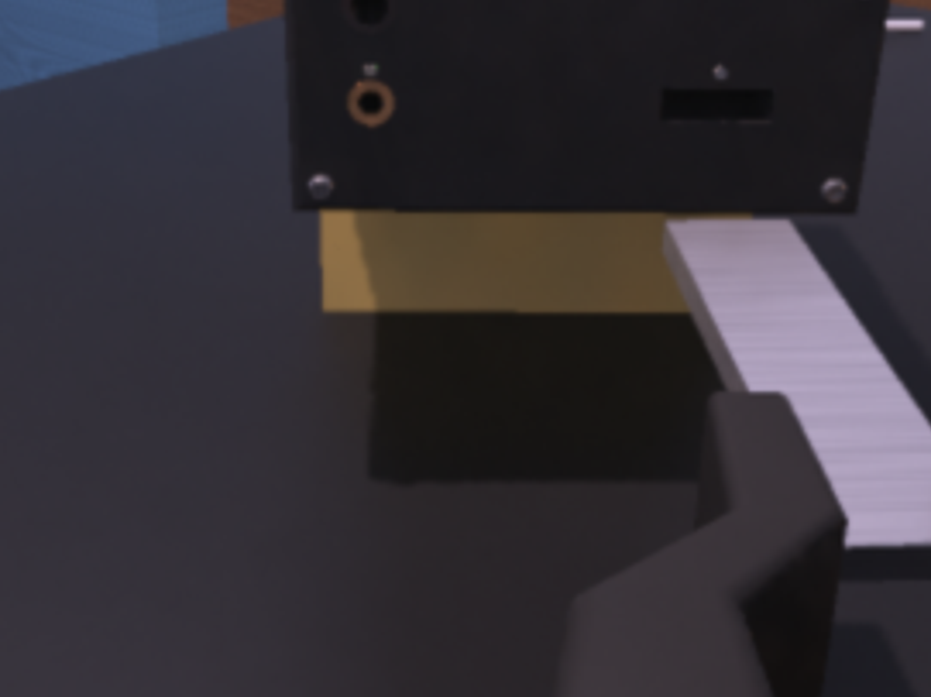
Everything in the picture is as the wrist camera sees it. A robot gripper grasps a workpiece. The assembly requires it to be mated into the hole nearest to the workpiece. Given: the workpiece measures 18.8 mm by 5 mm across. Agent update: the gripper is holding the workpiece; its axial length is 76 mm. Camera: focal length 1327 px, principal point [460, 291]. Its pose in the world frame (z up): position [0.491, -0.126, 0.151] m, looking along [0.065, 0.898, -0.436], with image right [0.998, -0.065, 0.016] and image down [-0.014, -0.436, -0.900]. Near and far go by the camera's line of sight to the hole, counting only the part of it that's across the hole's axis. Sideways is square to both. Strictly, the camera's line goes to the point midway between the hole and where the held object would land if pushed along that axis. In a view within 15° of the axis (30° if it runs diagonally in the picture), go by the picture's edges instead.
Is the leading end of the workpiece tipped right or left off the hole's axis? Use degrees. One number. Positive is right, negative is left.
-1

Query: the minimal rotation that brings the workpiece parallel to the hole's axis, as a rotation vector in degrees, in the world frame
[-3, 0, -3]

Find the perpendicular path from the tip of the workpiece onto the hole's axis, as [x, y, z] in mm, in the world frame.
[6.1, -0.3, 7.3]

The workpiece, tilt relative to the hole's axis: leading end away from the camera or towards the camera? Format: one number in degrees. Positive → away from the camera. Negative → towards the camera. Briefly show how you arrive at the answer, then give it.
If it were straight, the workpiece would be seen about 26° from end-on
It's seen about 30° from end-on
Its rear end leans 30 - 26 = 4° away from the camera, so its leading end points towards the camera
Answer: -4

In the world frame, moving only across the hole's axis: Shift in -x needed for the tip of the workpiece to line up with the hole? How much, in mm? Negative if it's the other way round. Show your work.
Move right ≈ 9.1 mm, along [0.84, -0.04, 0.54]
Move away from the camera ≈ -2.8 mm, along [0.54, -0.02, -0.84]
x: 9.1 × 0.84 + -2.8 × 0.54 = 6.1 mm
Answer: -6.1

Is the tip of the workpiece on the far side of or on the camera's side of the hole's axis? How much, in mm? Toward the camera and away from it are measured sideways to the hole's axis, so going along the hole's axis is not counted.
far side, 2.8 mm

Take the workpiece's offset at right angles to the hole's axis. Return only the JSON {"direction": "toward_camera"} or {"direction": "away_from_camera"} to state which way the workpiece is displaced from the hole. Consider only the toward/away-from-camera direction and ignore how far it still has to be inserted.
{"direction": "away_from_camera"}
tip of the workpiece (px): [724, 234]
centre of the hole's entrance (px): [717, 105]
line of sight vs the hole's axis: 22 deg
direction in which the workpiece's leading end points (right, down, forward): [-0.08, -0.48, 0.88]
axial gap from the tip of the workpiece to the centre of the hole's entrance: 40.3 mm
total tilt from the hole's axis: 4 deg
